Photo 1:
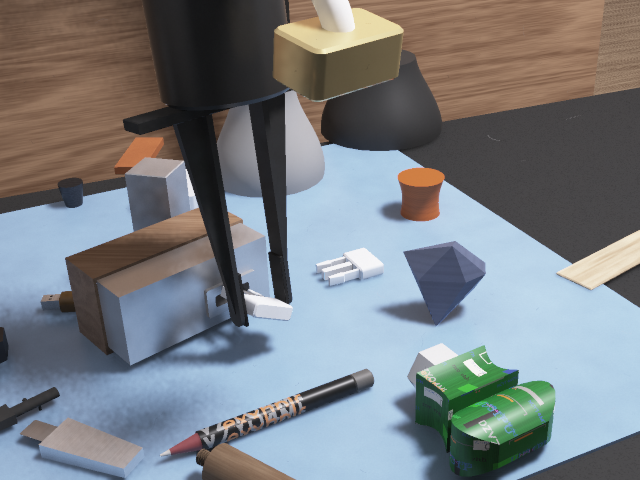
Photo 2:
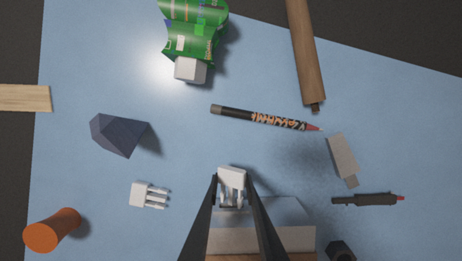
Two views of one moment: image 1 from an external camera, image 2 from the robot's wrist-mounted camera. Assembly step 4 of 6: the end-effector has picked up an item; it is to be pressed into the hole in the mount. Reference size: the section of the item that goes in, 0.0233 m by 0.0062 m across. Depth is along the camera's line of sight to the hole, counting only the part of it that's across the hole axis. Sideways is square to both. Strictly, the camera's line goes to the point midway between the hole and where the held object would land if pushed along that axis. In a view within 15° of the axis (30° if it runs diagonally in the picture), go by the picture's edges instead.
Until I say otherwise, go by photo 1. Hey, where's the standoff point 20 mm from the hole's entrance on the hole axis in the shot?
(252, 307)
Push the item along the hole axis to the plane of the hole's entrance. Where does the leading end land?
(232, 290)
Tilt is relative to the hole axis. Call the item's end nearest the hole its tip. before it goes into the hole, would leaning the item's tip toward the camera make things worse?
no
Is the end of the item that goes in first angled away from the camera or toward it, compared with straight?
away
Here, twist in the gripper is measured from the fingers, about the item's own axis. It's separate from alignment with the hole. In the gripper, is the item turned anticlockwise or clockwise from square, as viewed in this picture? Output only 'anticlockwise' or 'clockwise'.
clockwise
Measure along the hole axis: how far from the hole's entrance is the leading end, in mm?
4 mm
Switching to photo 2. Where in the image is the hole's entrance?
(231, 205)
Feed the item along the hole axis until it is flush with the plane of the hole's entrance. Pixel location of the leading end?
(231, 207)
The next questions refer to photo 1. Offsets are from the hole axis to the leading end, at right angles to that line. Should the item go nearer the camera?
No
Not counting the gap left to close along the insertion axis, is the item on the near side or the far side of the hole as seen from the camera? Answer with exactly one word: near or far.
near
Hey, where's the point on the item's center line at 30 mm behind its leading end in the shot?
(265, 307)
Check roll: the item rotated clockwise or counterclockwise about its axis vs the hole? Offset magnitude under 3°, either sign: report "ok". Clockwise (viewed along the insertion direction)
Clockwise
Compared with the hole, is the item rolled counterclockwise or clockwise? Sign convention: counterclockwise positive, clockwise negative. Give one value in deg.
-28.0
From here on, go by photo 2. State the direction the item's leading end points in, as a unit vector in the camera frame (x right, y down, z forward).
[0.00, 0.96, 0.27]
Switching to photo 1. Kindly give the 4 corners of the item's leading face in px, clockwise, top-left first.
(222, 285), (251, 289), (248, 299), (220, 296)
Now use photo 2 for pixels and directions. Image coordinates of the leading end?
(231, 203)
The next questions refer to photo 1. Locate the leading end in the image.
(235, 292)
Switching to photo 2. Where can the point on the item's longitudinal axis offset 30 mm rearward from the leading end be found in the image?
(231, 176)
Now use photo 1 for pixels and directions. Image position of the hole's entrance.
(232, 294)
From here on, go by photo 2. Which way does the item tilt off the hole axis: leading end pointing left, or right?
Left
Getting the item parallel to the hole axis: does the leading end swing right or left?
Right
